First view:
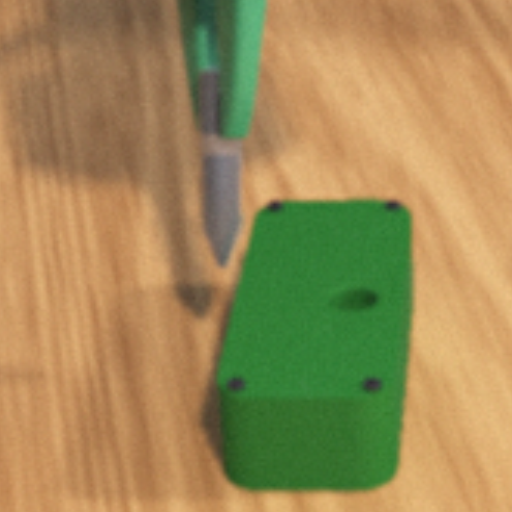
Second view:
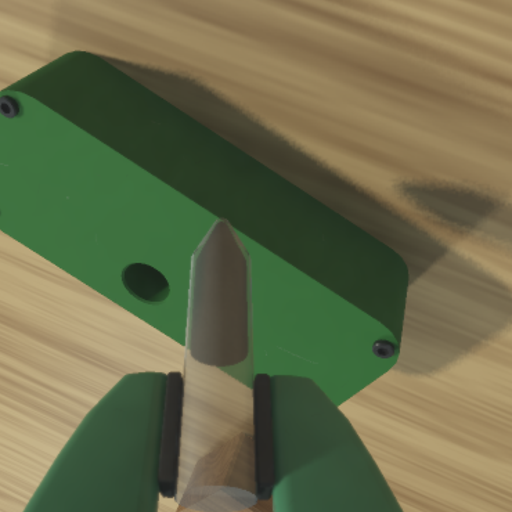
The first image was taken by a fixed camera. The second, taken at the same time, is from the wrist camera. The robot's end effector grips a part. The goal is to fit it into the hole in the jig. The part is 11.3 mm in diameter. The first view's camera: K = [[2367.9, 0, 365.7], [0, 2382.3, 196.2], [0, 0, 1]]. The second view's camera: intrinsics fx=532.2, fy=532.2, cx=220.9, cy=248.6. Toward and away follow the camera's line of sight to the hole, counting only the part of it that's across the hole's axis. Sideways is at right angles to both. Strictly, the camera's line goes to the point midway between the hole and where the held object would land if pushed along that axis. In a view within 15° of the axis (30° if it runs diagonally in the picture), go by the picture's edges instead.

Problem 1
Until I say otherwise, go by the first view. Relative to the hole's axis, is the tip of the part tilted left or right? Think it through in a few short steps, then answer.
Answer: Tip at [222, 267]
30 mm back along its center line: [220, 155]
If it were straight, that would be at [215, 165]
The difference has a component of 5.3 px right
At about 3.8 px/mm, that's 5.3 / 3.8 = 1.4 mm
Its rear end leans asin(1.4 / 30) = 3° that way, so its tip points left
Final answer: left

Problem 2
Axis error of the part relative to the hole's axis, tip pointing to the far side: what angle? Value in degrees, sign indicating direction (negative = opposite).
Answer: -21

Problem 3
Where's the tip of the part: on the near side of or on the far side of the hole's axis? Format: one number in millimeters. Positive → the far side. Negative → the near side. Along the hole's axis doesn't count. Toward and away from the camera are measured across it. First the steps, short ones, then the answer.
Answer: The first view: tip at [222, 267], hole at [352, 298]
The second view: tip at [222, 223], hole at [145, 284]
Let g be the gap along the axis, d the offset away from the first view's camera, and s the offset to the right in the first view
s ≈ -34.0 mm
In the first view it looks 9.7 mm out along the axis: 0.88 g + 0.48 d + 0.01 s = 9.7
In the second view it looks 5.5 mm across the axis (right is positive): 0.99 d + 0.17 s = 5.5
Solving: g = 5.2 mm, d = 11.4 mm
Final answer: 11.4
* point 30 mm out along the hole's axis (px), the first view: [348, 196]
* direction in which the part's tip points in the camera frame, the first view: [0.01, 1.00, 0.10]
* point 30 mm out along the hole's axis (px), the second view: [83, 374]
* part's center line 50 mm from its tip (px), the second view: [216, 478]
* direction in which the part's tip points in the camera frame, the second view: [0.02, -0.74, 0.67]
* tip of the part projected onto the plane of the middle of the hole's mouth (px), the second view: [230, 208]
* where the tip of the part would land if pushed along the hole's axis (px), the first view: [223, 285]
